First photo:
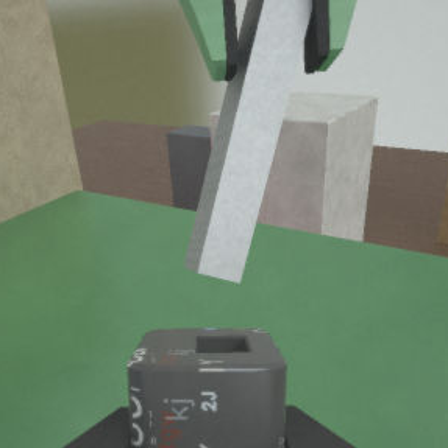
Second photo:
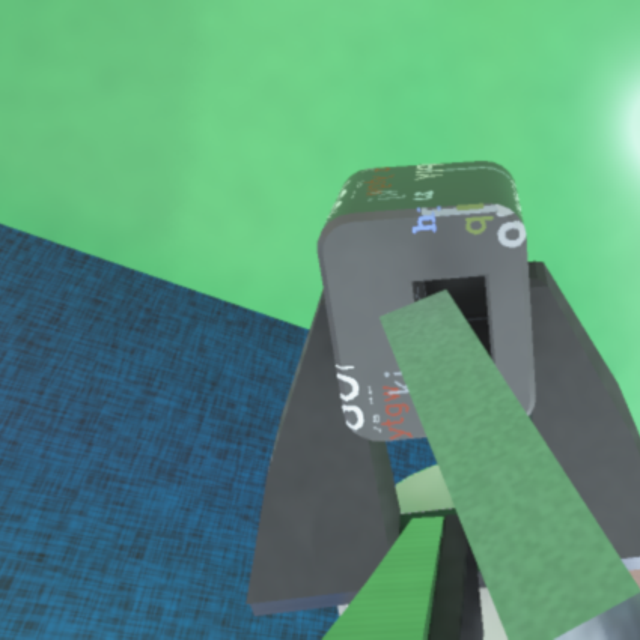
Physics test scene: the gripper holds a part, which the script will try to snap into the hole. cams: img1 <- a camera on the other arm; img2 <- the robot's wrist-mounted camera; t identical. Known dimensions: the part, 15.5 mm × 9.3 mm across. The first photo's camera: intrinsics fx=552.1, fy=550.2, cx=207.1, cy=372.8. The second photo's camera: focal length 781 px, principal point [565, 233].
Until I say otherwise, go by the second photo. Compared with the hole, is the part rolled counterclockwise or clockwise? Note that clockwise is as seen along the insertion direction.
counterclockwise

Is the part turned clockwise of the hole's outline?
No.
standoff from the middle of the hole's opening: 14.5 mm
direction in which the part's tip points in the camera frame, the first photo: [-0.24, 0.95, 0.21]

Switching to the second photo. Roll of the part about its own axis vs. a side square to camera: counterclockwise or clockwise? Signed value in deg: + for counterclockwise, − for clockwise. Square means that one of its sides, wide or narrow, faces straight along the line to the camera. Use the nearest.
-5
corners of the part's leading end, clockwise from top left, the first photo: [183, 266], [221, 276], [240, 283], [197, 272]
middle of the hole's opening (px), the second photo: [453, 330]
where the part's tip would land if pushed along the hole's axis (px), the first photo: [210, 339]

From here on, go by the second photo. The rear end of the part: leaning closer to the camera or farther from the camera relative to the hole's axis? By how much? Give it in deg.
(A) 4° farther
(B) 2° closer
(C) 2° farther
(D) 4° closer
D

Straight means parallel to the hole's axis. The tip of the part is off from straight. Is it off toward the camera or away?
away

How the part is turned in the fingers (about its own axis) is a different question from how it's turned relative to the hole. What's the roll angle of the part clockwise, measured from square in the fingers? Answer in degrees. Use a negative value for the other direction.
-13

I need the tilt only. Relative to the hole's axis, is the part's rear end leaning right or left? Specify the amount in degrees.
right, 14°

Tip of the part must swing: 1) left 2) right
2
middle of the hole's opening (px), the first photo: [221, 343]
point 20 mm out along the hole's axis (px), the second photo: [451, 402]
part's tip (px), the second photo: [431, 351]
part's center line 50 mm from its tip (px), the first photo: [271, 28]

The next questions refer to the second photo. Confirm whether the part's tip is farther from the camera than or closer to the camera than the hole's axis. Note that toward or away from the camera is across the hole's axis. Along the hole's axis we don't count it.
closer
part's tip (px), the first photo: [210, 274]
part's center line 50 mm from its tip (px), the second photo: [567, 622]
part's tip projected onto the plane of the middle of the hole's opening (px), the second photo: [435, 304]

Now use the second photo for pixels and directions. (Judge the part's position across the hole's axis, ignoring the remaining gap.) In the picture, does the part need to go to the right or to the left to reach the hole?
It needs to go to the right.

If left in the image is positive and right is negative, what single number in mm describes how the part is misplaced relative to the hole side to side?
+3.0 mm
